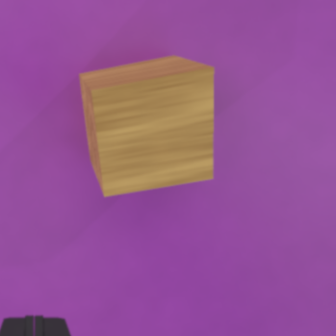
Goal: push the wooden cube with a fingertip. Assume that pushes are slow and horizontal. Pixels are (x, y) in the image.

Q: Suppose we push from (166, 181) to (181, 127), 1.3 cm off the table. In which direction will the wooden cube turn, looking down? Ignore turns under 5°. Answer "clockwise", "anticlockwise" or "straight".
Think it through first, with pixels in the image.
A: In the image, it goes mostly up.
The center of mass is at (140, 122). Projected to the push's height, it's at (135, 116).
The push's line passes right of the center of mass.
Pushing up, right of the center of mass, turns it counterclockwise.
Answer: anticlockwise
